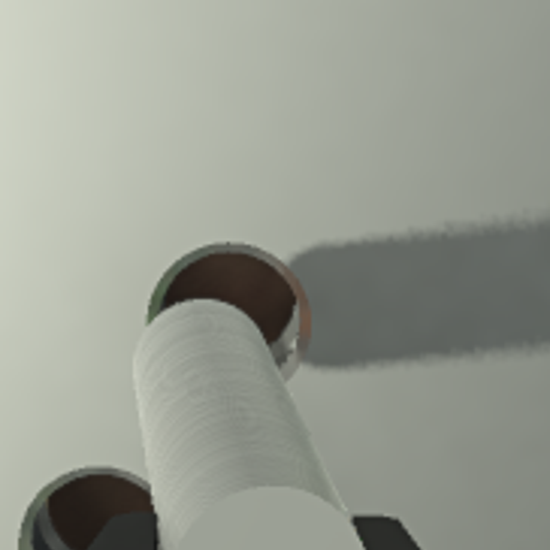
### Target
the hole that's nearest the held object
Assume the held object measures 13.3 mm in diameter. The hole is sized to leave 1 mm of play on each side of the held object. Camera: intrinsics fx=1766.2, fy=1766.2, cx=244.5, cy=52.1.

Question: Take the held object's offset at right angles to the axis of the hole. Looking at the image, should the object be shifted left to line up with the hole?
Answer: No
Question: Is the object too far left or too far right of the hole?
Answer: left
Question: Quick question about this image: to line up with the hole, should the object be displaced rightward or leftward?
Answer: It should be displaced rightward.
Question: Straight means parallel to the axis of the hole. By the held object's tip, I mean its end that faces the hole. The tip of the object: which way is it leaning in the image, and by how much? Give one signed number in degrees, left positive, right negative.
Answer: 6°
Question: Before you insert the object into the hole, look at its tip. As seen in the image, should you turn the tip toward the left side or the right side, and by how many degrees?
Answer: The right side, 6 degrees
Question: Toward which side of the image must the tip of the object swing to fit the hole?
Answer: Right
